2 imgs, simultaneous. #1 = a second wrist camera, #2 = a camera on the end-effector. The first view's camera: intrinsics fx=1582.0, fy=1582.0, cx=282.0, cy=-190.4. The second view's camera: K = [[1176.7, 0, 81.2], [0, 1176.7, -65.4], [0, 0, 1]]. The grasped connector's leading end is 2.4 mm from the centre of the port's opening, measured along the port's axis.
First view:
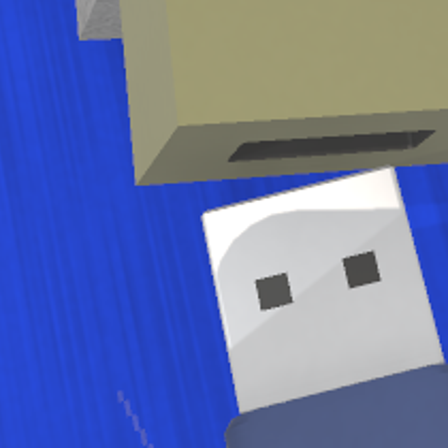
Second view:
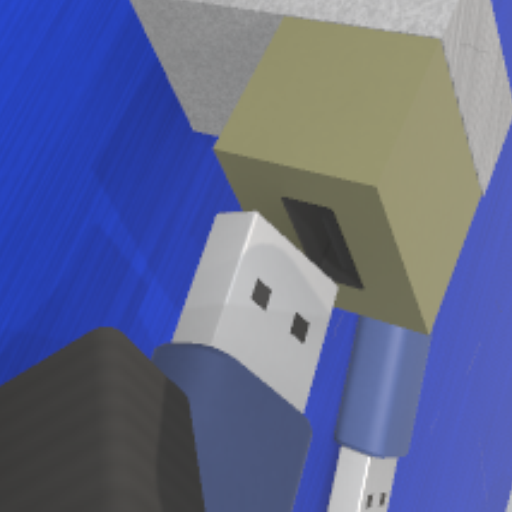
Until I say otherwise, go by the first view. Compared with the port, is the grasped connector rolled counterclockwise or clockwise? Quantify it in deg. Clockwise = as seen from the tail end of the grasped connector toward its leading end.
Counterclockwise, 20 degrees
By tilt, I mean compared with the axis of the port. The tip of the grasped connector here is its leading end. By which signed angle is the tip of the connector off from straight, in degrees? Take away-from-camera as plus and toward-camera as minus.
+5°
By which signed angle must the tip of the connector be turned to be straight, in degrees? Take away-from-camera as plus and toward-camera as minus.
-5°
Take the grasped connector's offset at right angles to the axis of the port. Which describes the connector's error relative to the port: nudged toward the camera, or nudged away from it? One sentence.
It's nudged away from the camera.
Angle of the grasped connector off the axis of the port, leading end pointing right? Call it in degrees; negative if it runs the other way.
-5
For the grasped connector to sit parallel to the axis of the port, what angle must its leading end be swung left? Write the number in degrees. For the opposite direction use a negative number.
-5
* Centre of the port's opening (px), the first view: (331, 145)
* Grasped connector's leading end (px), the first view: (300, 196)
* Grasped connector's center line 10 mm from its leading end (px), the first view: (337, 362)
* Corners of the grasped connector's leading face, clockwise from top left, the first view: (199, 211), (393, 162), (396, 182), (210, 229)
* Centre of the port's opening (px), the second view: (323, 244)
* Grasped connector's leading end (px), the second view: (278, 248)
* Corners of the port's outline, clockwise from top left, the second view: (279, 195), (332, 208), (365, 291), (315, 276)
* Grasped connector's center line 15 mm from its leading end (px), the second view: (224, 421)
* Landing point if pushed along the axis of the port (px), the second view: (289, 225)
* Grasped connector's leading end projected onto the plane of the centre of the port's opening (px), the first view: (295, 158)
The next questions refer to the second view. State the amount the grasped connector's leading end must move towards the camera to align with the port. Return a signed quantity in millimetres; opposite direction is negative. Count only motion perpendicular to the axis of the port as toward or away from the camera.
-0.2
